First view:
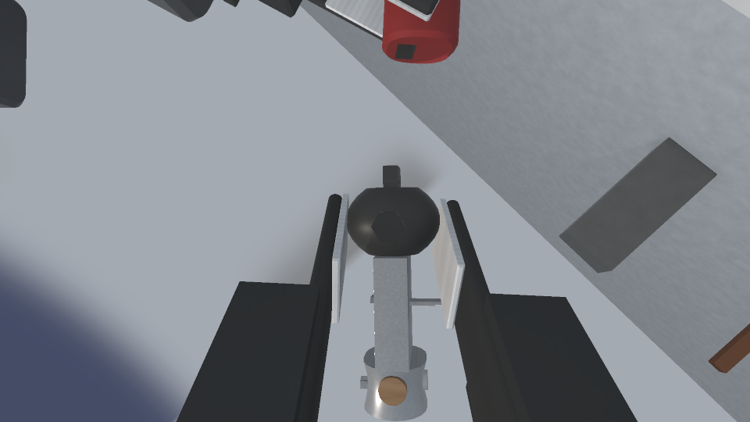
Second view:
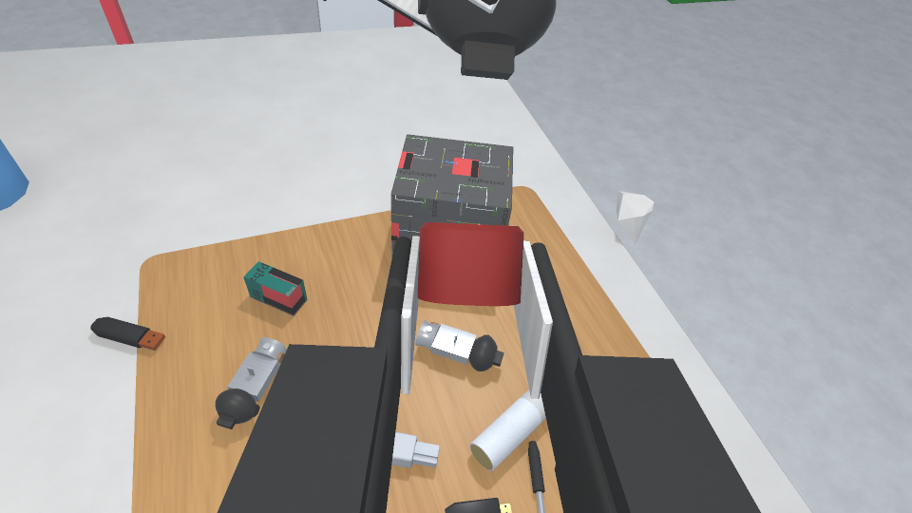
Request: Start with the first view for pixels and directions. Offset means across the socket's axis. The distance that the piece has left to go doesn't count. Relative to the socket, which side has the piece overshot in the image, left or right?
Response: Left
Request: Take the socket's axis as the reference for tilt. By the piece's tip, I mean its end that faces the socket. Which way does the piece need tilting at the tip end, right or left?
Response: Right
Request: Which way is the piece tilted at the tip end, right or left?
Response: Left
